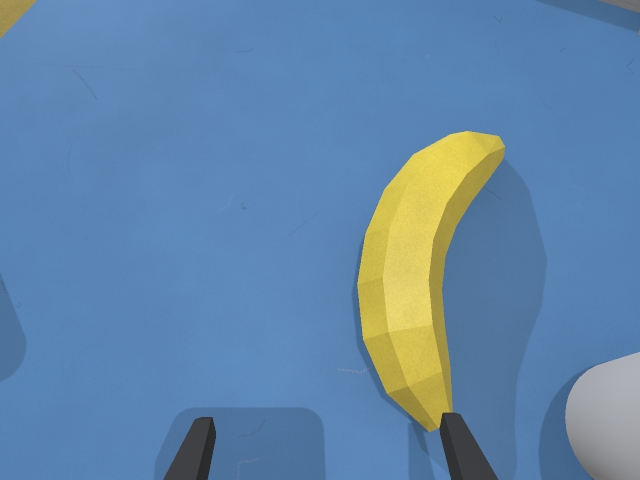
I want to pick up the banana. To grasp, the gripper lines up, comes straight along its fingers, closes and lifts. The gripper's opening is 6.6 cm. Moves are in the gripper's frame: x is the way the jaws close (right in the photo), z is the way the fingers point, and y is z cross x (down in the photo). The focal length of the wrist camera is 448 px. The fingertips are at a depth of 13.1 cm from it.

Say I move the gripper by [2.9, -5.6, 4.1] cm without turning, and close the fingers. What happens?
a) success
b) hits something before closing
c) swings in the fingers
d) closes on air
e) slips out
d

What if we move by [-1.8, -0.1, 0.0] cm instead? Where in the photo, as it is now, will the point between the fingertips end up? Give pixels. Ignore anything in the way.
[265, 421]

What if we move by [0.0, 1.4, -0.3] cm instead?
[328, 460]

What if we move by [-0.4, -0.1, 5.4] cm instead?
[313, 300]

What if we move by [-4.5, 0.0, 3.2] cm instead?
[197, 346]
